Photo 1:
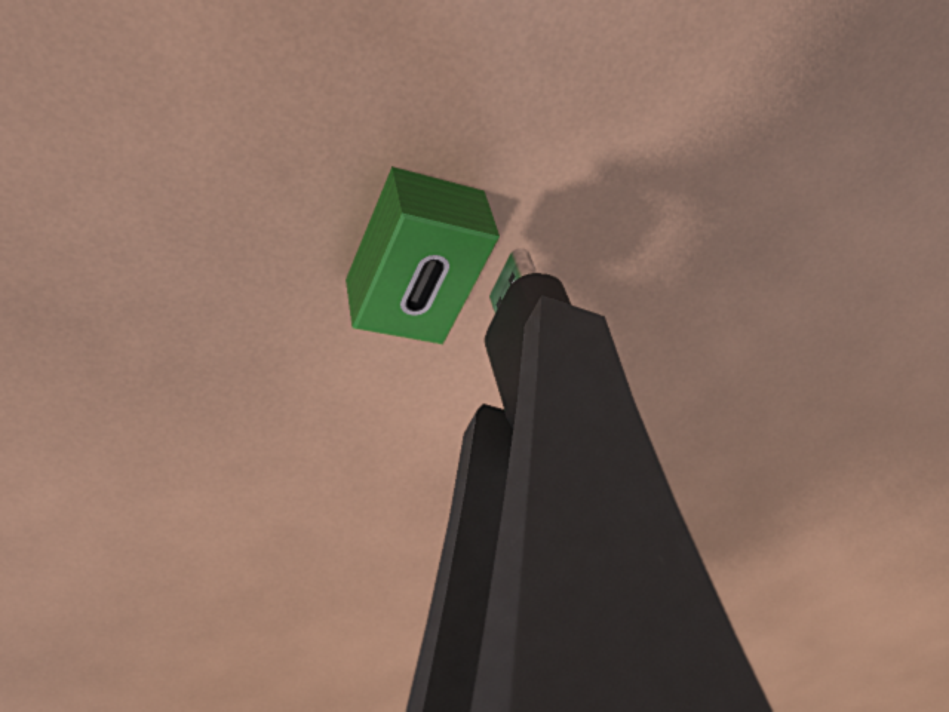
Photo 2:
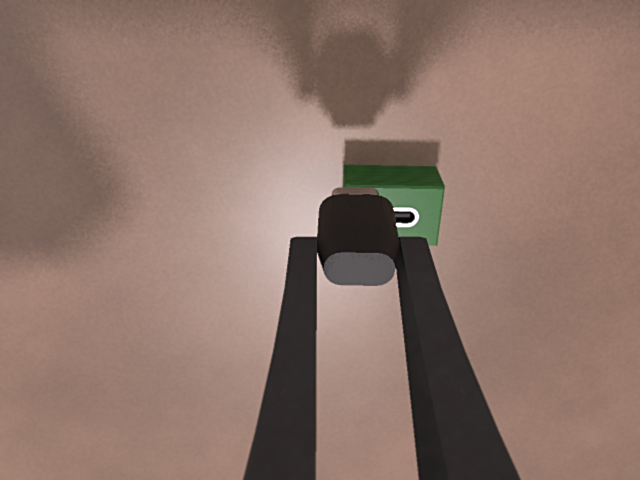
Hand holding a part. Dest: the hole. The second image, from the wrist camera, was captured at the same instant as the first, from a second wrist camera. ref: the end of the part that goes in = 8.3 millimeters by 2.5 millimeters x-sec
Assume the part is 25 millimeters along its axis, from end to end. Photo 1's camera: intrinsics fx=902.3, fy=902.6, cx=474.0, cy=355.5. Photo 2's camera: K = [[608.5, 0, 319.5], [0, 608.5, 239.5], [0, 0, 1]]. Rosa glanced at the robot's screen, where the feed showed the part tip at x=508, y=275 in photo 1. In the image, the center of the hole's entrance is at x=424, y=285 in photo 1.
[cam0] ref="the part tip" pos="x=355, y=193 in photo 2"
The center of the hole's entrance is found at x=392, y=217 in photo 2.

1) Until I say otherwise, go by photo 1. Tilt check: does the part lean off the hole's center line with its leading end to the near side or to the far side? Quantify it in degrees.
Far side, 1°
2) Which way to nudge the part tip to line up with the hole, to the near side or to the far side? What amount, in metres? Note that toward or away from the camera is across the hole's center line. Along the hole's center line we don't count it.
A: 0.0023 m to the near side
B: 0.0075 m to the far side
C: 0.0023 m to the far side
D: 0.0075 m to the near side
C
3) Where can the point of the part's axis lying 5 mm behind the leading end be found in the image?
x=518, y=302
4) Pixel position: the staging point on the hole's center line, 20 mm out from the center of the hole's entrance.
x=451, y=405
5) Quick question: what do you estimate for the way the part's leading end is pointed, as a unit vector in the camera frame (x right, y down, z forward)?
[-0.19, -0.68, 0.71]
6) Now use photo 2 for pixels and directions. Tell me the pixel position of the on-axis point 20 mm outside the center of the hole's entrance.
x=405, y=274
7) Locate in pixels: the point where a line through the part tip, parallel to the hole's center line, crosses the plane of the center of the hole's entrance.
x=353, y=182
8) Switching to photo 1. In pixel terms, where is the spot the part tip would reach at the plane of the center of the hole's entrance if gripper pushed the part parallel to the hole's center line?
x=500, y=249
